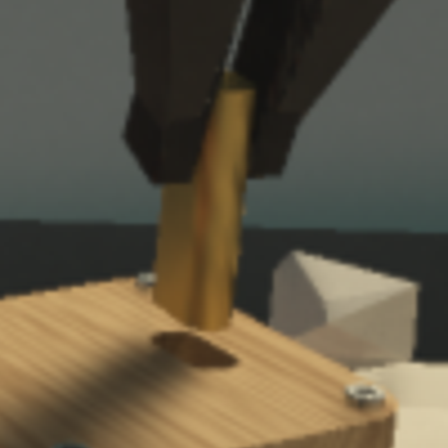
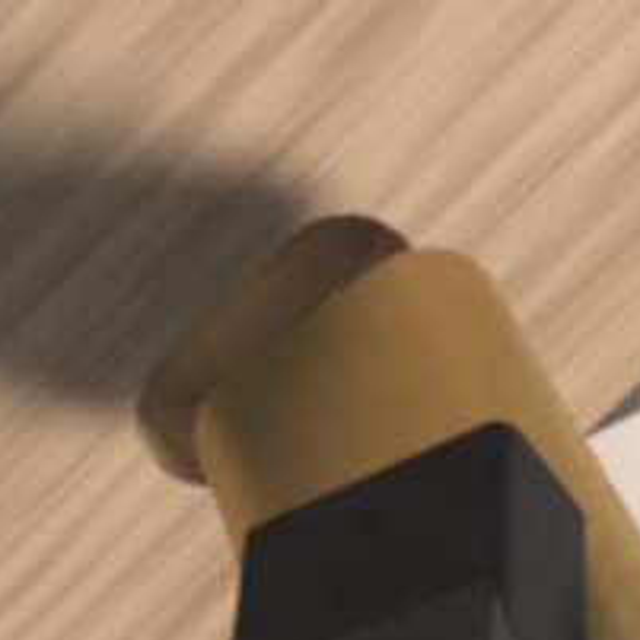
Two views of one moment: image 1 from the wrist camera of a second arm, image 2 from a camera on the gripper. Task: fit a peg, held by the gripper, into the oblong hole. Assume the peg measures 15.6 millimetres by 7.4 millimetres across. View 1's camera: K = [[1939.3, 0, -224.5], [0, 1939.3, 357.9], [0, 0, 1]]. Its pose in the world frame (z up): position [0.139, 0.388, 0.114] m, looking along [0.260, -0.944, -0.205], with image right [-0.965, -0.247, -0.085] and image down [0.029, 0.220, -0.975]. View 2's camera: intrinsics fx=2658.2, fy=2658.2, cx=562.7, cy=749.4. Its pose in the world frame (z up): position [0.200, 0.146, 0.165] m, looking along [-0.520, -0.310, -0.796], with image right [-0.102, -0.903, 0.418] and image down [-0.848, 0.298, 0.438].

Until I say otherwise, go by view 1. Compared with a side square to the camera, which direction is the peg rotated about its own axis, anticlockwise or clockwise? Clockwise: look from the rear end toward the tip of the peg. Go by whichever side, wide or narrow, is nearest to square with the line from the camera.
Anticlockwise
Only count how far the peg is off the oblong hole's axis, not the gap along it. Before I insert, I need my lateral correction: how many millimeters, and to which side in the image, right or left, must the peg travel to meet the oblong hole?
1 mm, right
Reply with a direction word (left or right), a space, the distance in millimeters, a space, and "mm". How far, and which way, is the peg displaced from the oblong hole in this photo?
left 1 mm
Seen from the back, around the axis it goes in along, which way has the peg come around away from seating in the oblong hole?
Clockwise
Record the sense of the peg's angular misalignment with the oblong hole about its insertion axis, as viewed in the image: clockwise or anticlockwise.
clockwise
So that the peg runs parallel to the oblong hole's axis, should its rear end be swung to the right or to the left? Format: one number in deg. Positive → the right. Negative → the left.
-1
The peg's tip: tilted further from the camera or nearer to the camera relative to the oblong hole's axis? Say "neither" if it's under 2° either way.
neither
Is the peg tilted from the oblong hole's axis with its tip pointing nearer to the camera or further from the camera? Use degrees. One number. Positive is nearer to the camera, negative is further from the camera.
0
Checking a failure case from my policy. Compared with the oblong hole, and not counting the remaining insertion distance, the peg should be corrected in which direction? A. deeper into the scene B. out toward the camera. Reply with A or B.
B
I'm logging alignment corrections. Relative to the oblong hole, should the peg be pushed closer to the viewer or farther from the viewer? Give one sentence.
It should be pushed closer to the viewer.
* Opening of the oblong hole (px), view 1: (193, 349)
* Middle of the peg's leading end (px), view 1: (191, 311)
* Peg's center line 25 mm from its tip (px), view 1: (208, 140)
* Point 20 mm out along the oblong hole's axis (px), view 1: (203, 214)
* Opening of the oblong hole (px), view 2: (279, 353)
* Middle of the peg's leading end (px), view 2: (349, 376)
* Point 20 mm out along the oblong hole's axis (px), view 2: (381, 578)
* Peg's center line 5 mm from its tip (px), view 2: (375, 432)
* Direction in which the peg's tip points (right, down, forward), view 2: [-0.29, -0.59, 0.75]
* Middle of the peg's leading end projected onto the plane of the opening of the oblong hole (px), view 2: (325, 328)
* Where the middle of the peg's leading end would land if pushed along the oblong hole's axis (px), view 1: (188, 343)
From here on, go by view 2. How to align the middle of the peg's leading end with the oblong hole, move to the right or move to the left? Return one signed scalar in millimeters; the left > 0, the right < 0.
2
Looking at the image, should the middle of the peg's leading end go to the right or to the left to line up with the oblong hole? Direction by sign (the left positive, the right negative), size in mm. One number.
2
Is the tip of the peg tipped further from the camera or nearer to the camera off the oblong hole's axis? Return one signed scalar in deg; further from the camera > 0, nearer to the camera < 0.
-1
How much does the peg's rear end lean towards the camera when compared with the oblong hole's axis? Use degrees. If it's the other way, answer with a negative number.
-1
